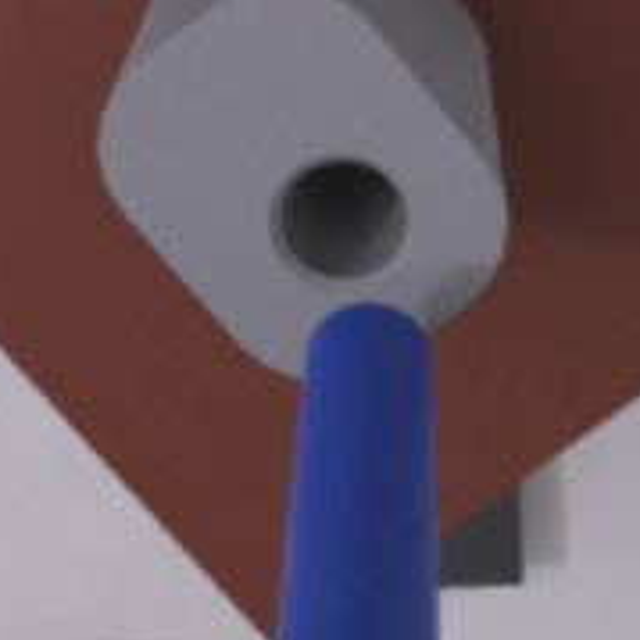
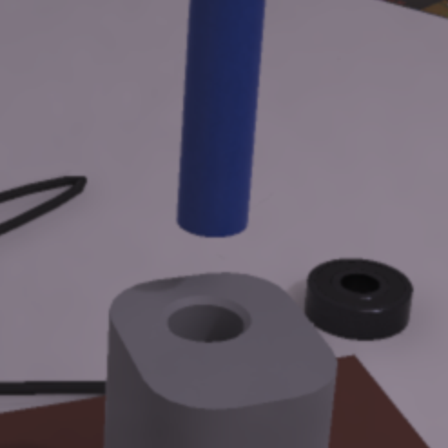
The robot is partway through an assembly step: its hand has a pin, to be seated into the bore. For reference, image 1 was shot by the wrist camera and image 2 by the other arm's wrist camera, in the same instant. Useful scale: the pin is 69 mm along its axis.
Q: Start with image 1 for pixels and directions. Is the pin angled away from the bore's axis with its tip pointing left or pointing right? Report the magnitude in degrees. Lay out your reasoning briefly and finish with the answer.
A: Tip at [368, 360]
30 mm back along its center line: [360, 568]
If it were straight, that would be at [361, 568]
The difference has a component of 0.4 px left
At about 15.67 px/mm, that's 0.4 / 15.67 = 0.0 mm
Its rear end leans asin(0.0 / 30) = 0° that way
Answer: 0°
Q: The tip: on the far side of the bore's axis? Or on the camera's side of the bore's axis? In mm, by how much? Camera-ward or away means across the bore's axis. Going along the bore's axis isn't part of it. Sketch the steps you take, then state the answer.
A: Image 1: tip at [368, 360], bore at [343, 224]
Image 2: tip at [212, 221], bore at [206, 318]
Let g be the gap along the axis, d the offset away from image 1's camera, and s the offset to the right in image 1
s ≈ 2.6 mm
In image 1 it looks 10.4 mm out along the axis: 0.38 g + 0.93 d - 0.02 s = 10.4
In image 2 it looks 13.3 mm out along the axis: 0.86 g + 0.48 d + 0.18 s = 13.3
Solving: g = 11.2 mm, d = 6.7 mm
Answer: 6.7 mm to the far side
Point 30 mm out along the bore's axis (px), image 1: [331, 390]
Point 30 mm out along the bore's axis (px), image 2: [220, 115]
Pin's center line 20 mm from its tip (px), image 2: [221, 86]
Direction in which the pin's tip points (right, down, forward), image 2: [-0.10, 0.93, 0.36]
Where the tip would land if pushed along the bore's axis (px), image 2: [207, 292]
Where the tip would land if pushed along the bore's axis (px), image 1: [370, 301]
